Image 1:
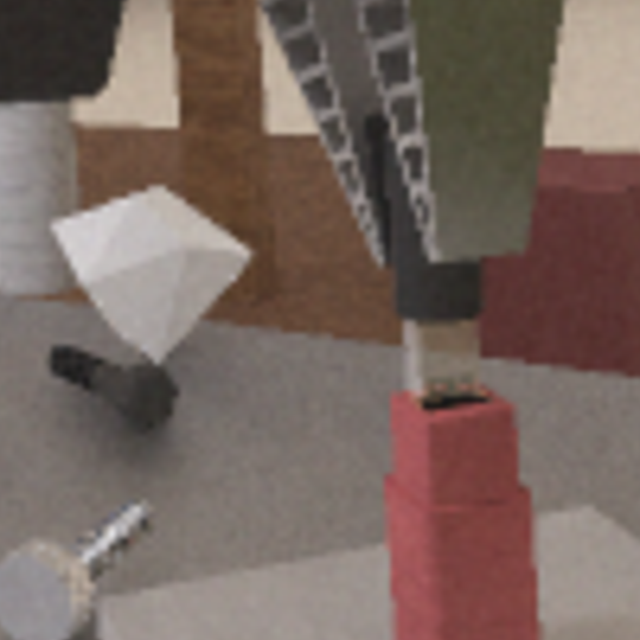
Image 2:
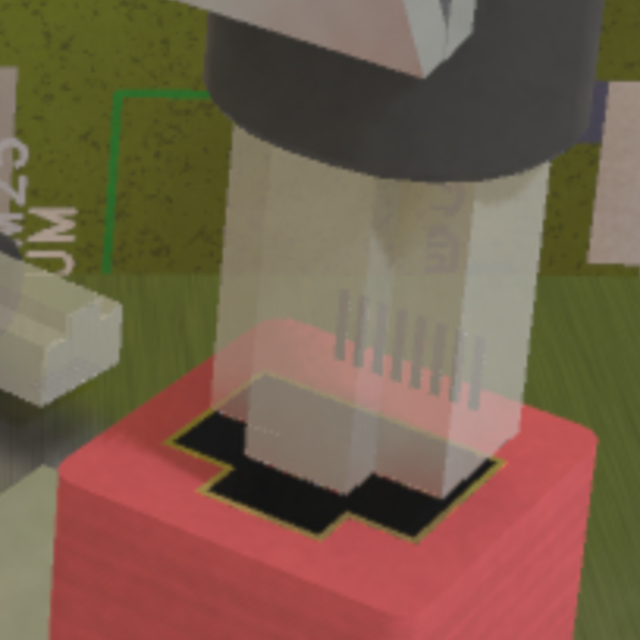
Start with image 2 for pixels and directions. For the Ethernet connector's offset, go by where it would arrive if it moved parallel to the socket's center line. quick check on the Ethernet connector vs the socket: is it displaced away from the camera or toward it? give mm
toward the camera, 0.7 mm
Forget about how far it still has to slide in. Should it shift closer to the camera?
No
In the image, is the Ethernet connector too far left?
No
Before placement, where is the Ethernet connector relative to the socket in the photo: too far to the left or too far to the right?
It's too far to the right.
